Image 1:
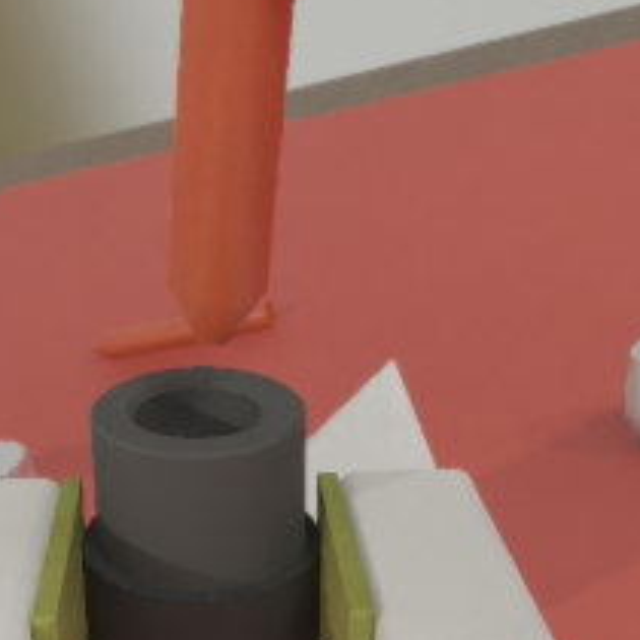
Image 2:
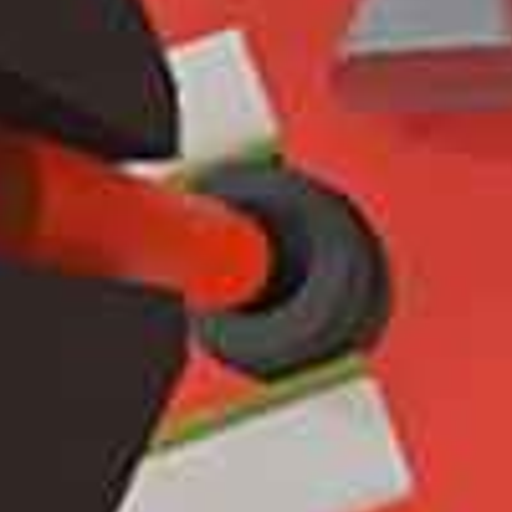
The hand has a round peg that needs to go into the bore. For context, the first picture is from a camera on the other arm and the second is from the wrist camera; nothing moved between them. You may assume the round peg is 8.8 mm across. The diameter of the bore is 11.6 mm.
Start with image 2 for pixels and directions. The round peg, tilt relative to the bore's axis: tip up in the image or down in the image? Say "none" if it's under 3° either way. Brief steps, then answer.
Tip at (235, 262)
50 mm back along its center line: (43, 215)
If it were straight, that would be at (57, 137)
The difference has a component of 76.8 px down in the image
At about 16.03 px/mm, that's 76.8 / 16.03 = 4.8 mm
Its rear end leans asin(4.8 / 50) = 6° that way, so its tip points up in the image
Answer: Up
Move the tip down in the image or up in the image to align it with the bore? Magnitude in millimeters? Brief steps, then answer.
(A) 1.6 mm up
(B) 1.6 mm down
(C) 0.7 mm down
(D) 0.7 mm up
Tip at (235, 262), bore at (252, 256)
Gap along the axis ≈ 6.8 mm
Pushed straight in, it lands at (250, 273)
Its miss has a component of 16.7 px down in the image
Scale that way ≈ 10.18 px/mm
Offset = 16.7 / 10.18 = 1.6 mm
Answer: A
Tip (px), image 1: (213, 338)
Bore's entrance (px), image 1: (198, 407)
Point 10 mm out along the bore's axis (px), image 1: (195, 301)
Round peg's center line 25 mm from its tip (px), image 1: (234, 51)
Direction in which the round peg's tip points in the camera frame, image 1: [-0.07, 0.86, 0.50]
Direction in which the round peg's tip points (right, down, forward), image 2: [0.11, 0.00, 0.99]
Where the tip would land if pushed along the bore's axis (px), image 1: (214, 410)
